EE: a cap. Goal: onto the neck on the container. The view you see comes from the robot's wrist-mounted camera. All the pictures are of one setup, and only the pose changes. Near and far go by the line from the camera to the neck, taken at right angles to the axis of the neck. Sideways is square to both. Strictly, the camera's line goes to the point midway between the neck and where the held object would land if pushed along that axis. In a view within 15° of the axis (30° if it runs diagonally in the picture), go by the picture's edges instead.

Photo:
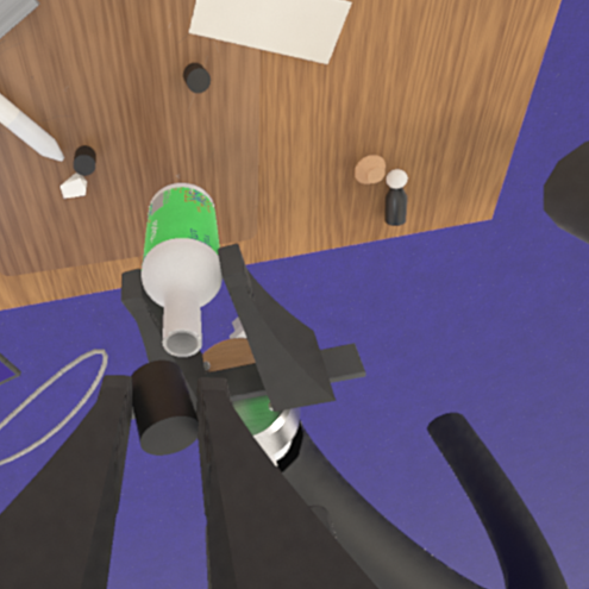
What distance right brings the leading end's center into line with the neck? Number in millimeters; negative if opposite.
+8
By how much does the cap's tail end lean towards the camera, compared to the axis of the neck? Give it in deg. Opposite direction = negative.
0
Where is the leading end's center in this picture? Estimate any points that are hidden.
(155, 378)
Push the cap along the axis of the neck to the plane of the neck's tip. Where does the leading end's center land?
(156, 352)

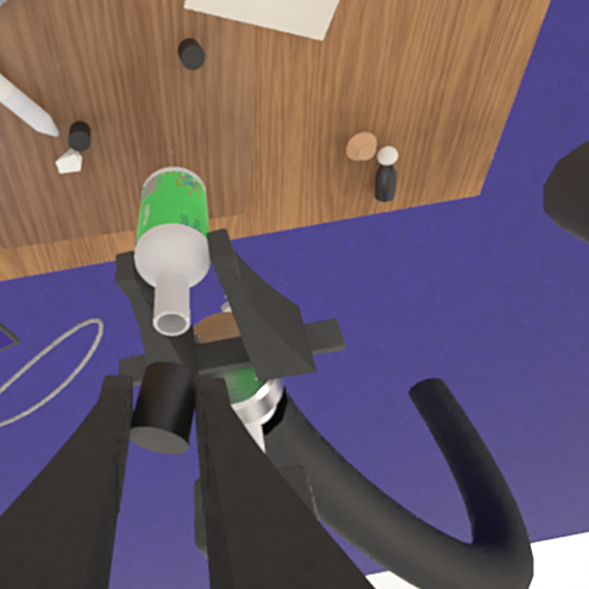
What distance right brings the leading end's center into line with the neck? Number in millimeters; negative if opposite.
0
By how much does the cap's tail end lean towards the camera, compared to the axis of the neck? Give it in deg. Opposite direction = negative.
-7
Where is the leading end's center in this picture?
(171, 376)
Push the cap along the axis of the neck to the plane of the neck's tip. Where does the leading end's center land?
(172, 321)

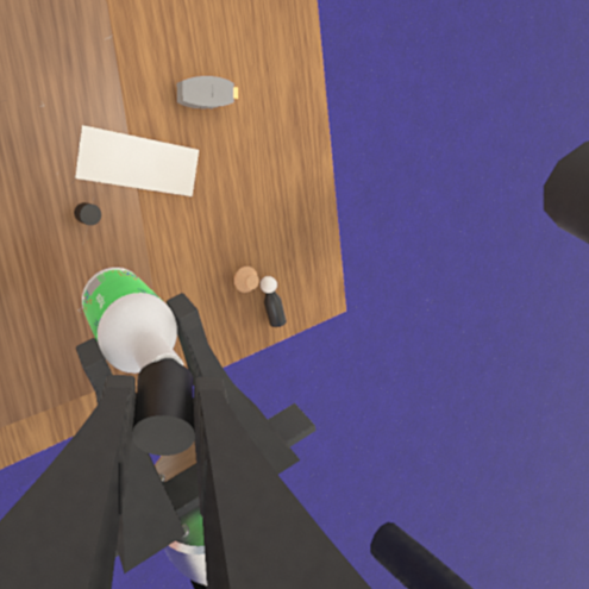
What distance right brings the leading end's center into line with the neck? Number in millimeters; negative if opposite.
+1
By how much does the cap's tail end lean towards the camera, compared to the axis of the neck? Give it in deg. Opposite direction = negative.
-9
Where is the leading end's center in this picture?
(164, 379)
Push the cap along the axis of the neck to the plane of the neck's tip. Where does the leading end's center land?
(161, 373)
